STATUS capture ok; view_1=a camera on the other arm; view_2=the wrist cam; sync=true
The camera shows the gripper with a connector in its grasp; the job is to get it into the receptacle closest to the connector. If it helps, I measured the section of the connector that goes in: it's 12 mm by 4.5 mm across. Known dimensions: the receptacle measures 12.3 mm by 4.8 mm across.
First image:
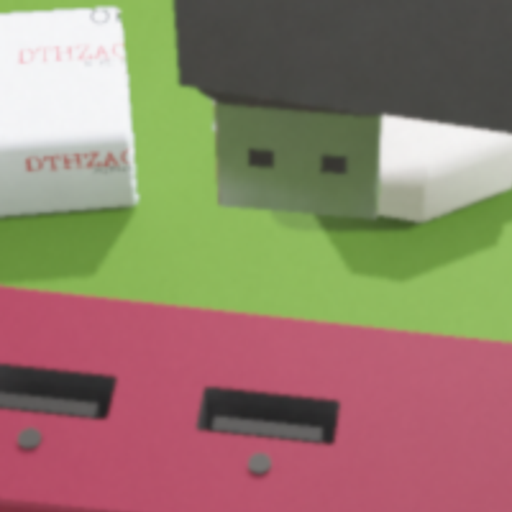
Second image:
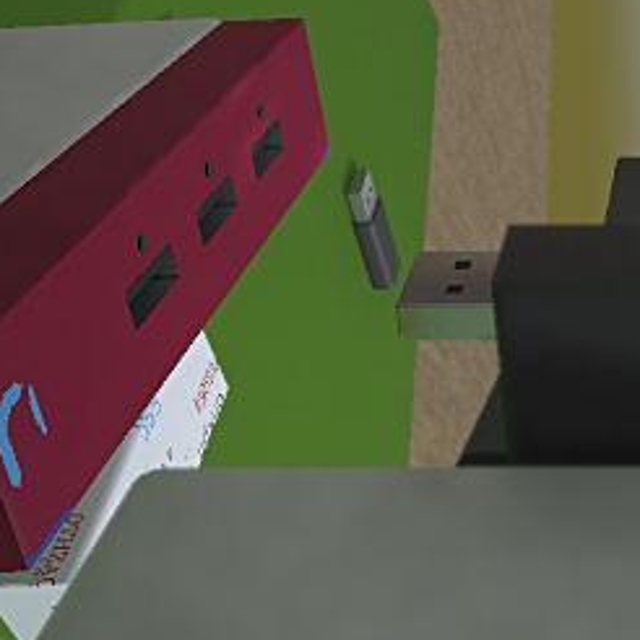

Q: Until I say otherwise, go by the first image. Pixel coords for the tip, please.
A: x=300, y=193
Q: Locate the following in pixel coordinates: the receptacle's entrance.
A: x=268, y=415
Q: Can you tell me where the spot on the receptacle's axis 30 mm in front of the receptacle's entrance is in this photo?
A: x=263, y=195
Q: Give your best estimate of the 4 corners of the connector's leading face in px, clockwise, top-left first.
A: x=224, y=165, x=381, y=178, x=377, y=221, x=217, y=208
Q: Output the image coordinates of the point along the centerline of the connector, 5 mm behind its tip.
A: x=300, y=146
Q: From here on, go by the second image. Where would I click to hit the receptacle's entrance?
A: x=153, y=285
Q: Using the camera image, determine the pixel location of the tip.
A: x=409, y=294
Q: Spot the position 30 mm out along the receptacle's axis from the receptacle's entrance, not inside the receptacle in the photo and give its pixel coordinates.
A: x=418, y=273
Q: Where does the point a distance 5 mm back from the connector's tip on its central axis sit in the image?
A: x=454, y=294
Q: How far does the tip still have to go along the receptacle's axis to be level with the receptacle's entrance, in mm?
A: 29 mm
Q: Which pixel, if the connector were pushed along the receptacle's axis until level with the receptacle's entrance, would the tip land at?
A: x=146, y=306
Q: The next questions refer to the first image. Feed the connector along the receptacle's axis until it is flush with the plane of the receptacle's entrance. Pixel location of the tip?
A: x=300, y=407
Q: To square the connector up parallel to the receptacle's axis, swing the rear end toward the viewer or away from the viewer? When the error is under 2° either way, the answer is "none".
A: Toward
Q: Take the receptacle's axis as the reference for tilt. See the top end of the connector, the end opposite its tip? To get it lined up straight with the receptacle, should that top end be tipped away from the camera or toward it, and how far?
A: Toward the camera, 3 degrees.
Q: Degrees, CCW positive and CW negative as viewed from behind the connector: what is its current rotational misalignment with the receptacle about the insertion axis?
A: 2°
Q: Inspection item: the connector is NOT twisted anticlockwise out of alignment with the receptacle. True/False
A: False
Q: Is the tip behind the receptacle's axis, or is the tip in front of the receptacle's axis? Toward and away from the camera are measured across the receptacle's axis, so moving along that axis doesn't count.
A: Behind
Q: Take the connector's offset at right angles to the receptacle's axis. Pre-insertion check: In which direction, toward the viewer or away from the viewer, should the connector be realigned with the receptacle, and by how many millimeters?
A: Toward the viewer, 1 mm
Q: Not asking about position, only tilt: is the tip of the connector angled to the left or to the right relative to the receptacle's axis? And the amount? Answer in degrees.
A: 0°
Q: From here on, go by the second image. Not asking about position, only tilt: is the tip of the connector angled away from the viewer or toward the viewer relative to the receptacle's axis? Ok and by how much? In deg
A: 2° toward
